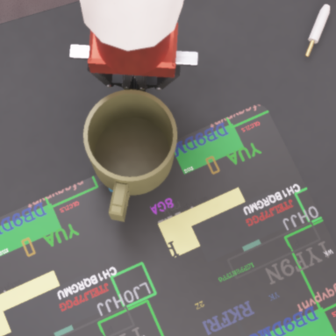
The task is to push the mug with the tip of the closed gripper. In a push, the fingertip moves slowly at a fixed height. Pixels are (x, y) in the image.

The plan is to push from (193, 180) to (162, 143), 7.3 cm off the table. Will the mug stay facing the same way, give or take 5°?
No
